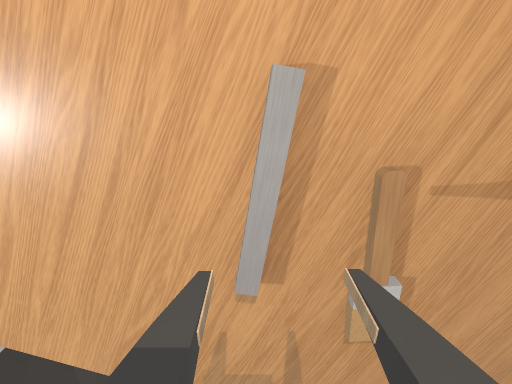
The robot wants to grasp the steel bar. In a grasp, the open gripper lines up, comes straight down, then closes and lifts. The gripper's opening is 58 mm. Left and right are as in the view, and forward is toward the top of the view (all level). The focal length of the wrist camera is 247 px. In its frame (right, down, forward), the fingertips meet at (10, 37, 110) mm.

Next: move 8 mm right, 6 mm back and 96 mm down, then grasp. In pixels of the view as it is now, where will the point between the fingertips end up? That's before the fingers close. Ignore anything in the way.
(276, 200)

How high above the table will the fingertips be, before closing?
5 mm

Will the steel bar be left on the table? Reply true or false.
false
